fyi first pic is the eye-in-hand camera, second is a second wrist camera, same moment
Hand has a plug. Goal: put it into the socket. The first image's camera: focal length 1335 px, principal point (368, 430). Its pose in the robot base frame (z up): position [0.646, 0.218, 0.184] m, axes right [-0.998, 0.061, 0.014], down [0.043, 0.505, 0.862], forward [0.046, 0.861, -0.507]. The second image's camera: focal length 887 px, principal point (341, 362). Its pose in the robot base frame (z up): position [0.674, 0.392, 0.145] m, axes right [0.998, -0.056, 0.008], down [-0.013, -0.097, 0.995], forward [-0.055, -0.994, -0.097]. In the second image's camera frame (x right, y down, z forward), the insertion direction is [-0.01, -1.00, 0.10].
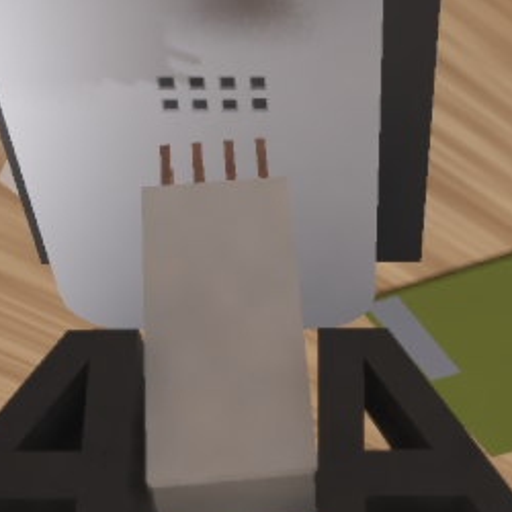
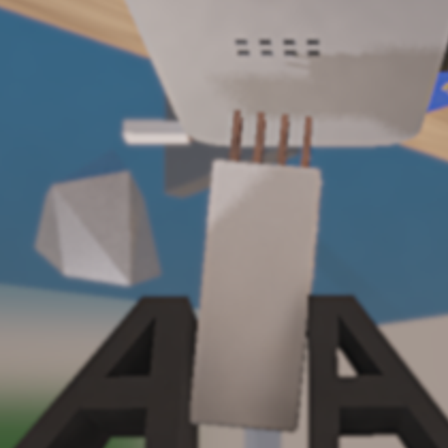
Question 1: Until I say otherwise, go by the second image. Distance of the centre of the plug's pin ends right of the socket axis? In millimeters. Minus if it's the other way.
0

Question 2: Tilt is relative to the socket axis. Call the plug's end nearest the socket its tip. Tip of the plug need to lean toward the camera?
No

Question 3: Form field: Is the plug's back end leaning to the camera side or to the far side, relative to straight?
The back end leans 5° to the far side.

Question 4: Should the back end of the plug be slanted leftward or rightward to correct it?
It should be slanted rightward.

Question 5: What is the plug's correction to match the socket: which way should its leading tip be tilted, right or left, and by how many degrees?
Left, 5 degrees

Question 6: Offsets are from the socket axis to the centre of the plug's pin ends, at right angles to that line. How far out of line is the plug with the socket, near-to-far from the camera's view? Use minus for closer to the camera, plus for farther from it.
+1 mm

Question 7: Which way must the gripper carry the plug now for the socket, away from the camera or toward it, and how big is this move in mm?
Toward the camera, 1 mm.

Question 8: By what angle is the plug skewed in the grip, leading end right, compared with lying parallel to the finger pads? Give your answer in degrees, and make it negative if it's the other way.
+6
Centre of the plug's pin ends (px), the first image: (214, 156)
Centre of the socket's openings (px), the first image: (213, 94)
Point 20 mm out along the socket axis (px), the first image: (201, 285)
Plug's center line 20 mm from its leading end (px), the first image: (226, 347)
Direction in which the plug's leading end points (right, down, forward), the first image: [-0.11, -0.81, 0.58]
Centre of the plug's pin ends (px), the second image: (274, 117)
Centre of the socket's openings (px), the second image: (278, 48)
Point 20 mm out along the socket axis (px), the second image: (278, 229)
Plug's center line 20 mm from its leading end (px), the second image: (257, 302)
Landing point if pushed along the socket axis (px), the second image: (274, 50)
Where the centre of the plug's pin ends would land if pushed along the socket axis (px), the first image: (218, 89)
